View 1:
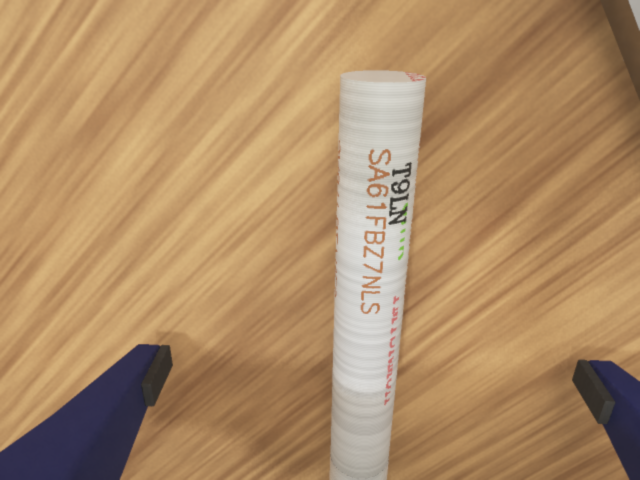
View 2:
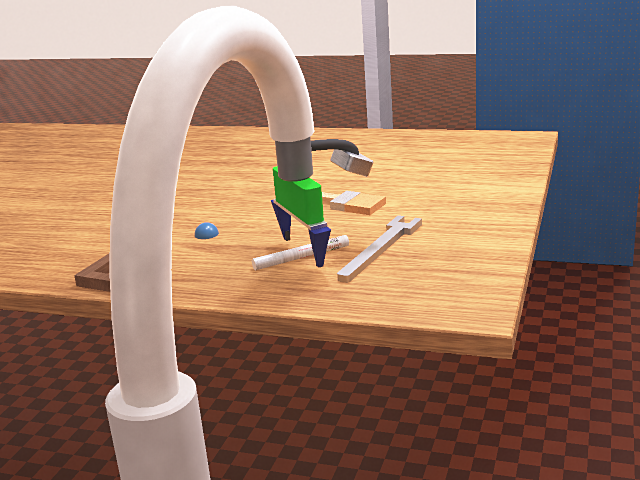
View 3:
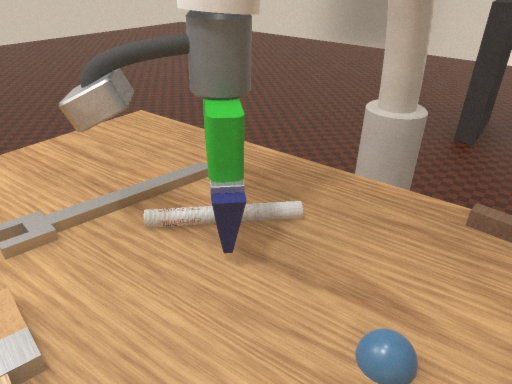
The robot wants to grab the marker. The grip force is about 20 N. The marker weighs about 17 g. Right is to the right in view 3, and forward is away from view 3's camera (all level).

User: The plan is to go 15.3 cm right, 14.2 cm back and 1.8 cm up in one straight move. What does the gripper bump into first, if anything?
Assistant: The marker
